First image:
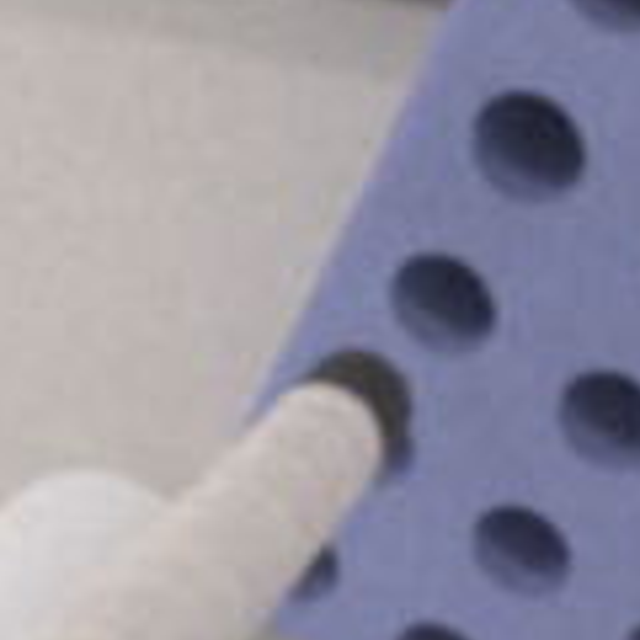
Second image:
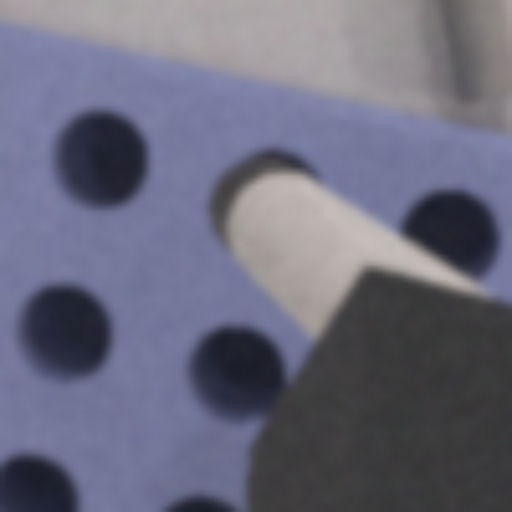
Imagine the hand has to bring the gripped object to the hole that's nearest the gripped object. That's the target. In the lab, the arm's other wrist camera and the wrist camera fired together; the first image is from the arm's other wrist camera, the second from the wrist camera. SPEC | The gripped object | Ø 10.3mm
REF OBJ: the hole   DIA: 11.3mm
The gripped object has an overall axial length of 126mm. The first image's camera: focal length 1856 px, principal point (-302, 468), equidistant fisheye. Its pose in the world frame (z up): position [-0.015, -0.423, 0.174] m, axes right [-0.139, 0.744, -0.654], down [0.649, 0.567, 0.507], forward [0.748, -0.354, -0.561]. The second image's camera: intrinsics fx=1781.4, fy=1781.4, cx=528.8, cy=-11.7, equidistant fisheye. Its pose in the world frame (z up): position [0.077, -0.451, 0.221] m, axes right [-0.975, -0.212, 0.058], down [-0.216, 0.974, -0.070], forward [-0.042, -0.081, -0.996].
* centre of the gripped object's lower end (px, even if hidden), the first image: (359, 400)
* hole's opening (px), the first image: (442, 305)
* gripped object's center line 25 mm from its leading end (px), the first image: (279, 494)
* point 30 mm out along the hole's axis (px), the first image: (311, 462)
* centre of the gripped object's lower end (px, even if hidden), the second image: (257, 207)
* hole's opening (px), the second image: (273, 200)
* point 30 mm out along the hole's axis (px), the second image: (246, 215)
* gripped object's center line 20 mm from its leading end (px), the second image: (299, 241)
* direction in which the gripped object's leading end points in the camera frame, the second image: [-0.33, -0.03, 0.94]
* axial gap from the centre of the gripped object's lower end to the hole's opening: 19.4 mm
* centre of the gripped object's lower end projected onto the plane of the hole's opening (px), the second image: (274, 197)
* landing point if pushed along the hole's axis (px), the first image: (440, 303)

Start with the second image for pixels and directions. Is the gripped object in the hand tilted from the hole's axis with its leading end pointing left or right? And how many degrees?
16° left

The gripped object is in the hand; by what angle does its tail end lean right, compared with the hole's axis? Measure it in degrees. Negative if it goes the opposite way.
+16

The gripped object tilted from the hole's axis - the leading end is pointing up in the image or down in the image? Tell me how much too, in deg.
6° up

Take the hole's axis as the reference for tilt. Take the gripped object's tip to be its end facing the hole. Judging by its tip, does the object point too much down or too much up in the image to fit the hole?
up

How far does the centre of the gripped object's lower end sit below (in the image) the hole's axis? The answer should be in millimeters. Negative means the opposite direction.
-0.3
